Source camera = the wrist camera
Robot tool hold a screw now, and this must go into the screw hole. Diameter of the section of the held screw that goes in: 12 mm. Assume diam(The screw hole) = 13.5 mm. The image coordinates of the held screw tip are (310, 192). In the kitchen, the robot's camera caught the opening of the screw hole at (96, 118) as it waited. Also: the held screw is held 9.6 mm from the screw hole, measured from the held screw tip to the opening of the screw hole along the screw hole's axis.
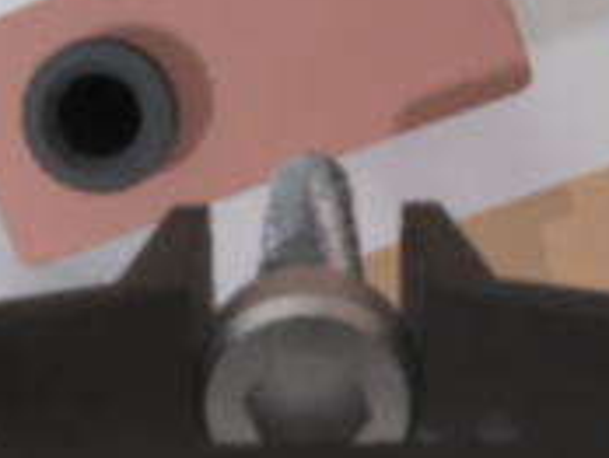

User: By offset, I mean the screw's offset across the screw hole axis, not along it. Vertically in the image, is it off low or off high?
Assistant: Low
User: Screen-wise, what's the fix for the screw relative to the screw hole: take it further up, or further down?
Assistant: Take it further up on the screen.
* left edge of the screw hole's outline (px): (52, 118)
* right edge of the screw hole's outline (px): (141, 118)
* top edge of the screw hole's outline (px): (95, 74)
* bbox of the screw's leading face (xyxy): [269, 152, 351, 231]
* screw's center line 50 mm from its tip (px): (309, 311)
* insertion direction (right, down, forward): [0.04, -0.28, 0.96]
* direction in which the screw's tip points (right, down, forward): [0.05, -0.28, 0.96]
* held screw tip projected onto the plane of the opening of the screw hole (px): (310, 176)
